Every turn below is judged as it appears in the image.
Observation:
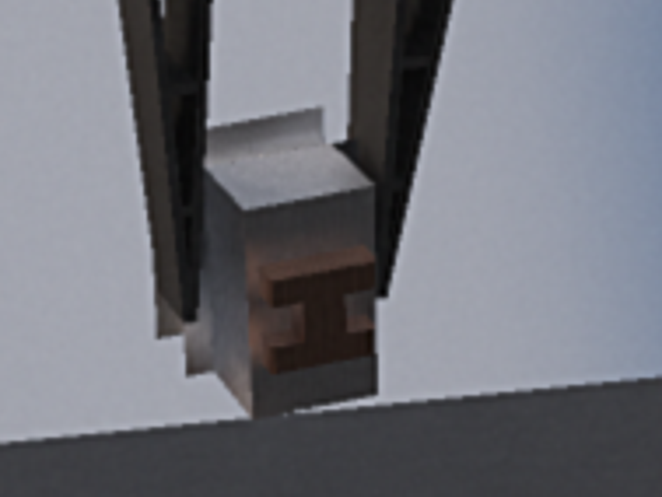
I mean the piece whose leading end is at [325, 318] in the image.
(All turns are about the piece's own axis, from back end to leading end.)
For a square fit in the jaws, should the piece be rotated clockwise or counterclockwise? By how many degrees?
clockwise, 4 degrees

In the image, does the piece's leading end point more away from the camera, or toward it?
toward

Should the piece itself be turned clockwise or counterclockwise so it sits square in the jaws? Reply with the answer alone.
clockwise
